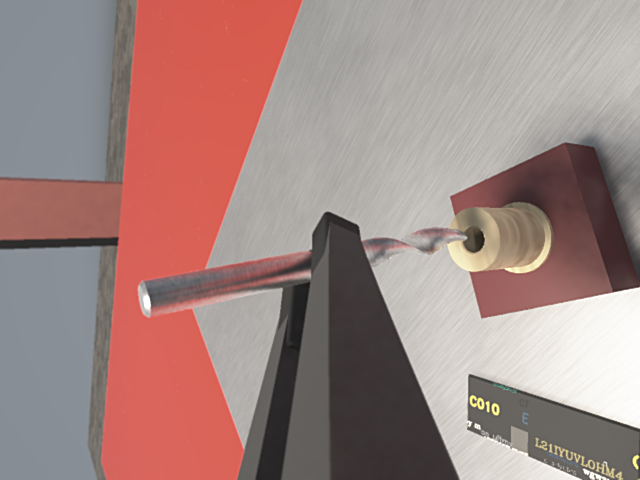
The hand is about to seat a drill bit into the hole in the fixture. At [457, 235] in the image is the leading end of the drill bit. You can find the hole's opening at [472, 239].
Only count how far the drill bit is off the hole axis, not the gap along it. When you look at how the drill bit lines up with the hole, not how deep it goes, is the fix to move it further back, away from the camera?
Yes
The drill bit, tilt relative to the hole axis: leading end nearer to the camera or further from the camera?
nearer
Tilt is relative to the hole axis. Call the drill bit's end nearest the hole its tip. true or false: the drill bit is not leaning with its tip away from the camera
true
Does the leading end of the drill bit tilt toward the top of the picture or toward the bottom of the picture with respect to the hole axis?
up
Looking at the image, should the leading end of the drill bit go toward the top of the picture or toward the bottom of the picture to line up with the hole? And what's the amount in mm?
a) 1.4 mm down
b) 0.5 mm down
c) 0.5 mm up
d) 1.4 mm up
a
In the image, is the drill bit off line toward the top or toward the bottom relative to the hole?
Toward the top
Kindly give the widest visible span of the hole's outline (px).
27 px
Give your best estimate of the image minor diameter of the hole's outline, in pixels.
22 px
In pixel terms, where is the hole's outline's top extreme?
[471, 226]
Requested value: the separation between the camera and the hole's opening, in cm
15.9 cm
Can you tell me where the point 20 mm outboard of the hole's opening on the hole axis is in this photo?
[427, 241]
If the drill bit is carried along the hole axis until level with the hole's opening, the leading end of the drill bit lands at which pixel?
[475, 234]
